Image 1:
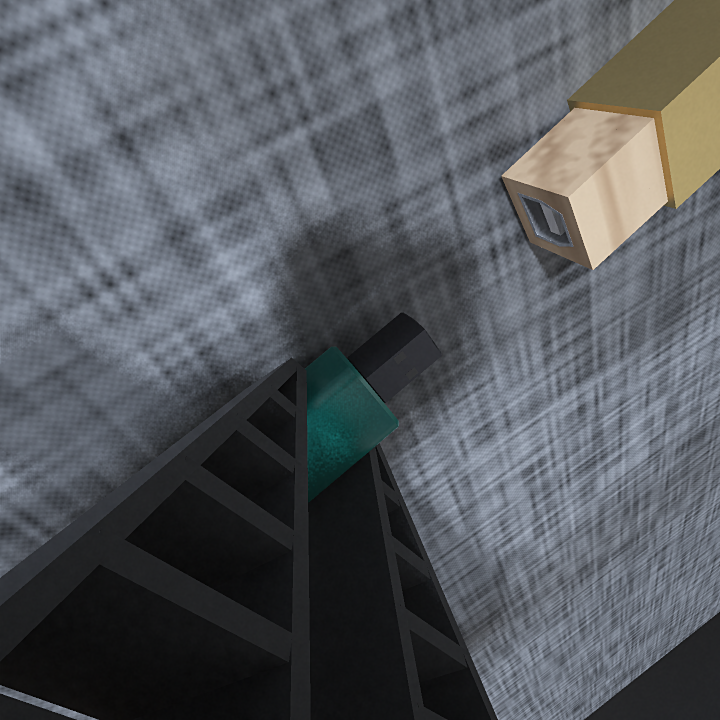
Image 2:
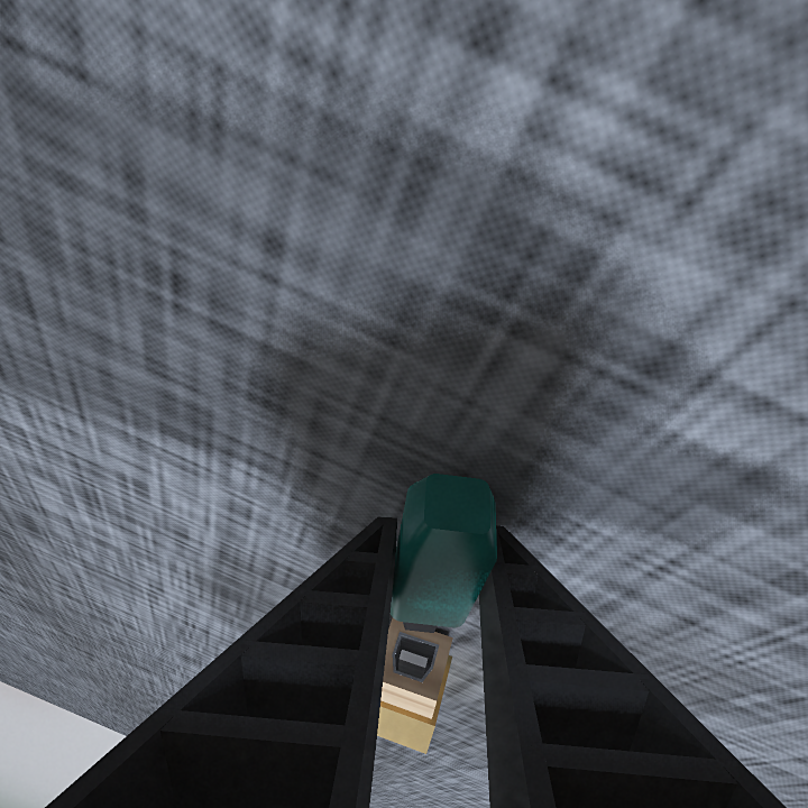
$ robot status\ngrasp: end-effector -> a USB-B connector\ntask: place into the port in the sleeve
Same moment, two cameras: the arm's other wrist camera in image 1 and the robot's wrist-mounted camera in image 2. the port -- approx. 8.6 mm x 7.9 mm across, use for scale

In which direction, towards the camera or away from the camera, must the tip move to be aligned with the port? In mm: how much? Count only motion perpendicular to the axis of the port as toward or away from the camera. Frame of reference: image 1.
0.0 mm
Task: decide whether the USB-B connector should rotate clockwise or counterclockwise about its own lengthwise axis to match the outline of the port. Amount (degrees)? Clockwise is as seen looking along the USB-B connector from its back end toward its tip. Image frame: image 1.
clockwise, 13°
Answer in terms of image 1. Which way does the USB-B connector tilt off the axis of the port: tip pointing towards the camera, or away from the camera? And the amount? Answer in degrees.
away, 3°
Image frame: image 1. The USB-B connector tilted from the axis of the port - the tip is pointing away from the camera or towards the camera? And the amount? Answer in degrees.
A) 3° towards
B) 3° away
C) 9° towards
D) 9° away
B
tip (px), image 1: (424, 335)
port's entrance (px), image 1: (546, 222)
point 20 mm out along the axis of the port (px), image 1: (454, 308)
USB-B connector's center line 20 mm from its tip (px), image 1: (328, 415)
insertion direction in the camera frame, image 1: [0.73, -0.68, -0.02]
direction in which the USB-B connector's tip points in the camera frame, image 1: [0.77, -0.64, 0.03]
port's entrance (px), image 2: (413, 657)
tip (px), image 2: (420, 613)
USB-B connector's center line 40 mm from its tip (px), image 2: (454, 511)
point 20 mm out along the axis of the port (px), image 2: (418, 625)
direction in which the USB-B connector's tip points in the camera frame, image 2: [-0.10, 0.65, 0.76]
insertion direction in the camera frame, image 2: [-0.03, 0.67, 0.74]
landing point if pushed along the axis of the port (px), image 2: (414, 657)
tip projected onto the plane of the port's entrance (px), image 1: (546, 222)
